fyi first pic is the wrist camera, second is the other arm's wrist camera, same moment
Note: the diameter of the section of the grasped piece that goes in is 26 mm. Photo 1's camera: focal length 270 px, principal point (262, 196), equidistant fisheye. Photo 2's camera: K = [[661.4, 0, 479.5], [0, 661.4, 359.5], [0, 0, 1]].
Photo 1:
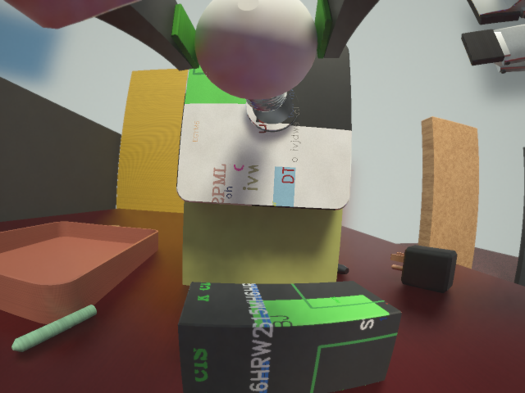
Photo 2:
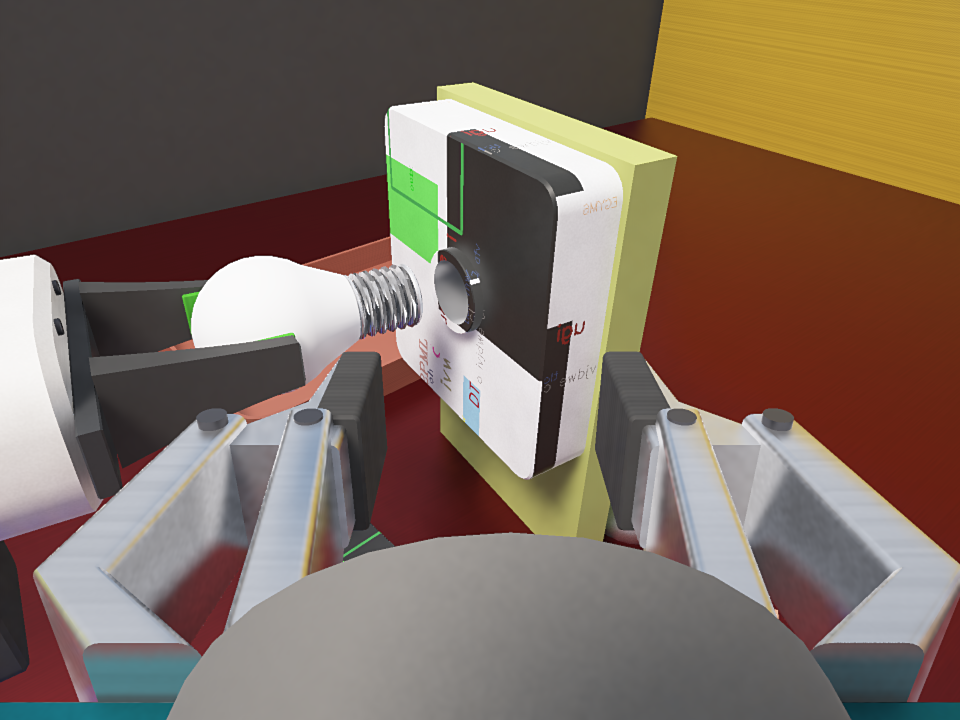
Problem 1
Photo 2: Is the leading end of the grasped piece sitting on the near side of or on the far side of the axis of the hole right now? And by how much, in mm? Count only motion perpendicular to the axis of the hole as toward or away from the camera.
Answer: far side, 2.4 mm

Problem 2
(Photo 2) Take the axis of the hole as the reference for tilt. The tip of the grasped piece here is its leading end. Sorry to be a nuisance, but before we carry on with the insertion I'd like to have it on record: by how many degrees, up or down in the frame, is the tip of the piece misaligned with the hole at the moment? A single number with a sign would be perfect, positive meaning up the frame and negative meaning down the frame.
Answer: -3°

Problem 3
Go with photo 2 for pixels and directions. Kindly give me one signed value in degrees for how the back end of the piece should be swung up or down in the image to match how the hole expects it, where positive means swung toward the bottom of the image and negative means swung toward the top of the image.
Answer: +3°

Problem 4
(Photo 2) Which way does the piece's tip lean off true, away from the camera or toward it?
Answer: Toward

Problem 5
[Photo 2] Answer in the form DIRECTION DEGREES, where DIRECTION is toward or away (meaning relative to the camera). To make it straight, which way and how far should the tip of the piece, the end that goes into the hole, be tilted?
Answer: away 2

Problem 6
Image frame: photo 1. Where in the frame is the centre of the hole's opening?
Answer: (272, 105)

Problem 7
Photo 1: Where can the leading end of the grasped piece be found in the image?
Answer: (265, 93)

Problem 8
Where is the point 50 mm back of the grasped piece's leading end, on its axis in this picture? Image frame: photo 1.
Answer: (257, 49)

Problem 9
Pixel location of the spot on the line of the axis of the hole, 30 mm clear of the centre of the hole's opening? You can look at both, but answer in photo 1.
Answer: (272, 87)

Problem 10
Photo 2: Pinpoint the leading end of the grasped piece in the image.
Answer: (409, 294)

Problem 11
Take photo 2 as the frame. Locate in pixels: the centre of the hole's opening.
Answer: (450, 292)

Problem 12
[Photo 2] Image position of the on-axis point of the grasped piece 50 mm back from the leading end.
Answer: (285, 322)

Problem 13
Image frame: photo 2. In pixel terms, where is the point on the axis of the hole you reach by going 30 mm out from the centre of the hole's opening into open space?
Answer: (384, 311)

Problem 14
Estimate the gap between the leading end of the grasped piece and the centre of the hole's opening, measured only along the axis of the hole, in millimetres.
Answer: 16.5 mm

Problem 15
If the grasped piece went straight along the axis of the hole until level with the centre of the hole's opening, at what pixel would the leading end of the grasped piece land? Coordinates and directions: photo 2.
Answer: (445, 284)

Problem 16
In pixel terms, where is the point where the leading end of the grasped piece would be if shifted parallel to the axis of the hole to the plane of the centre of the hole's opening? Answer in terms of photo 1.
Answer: (266, 102)
